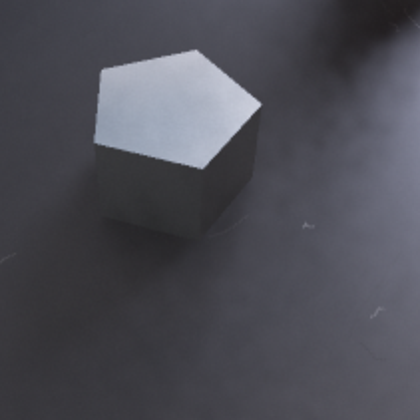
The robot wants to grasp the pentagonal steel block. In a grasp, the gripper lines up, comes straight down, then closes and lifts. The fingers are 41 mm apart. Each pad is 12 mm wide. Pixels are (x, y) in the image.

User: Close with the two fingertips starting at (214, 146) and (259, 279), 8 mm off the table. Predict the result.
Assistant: A finger hits the pentagonal steel block on the way in.
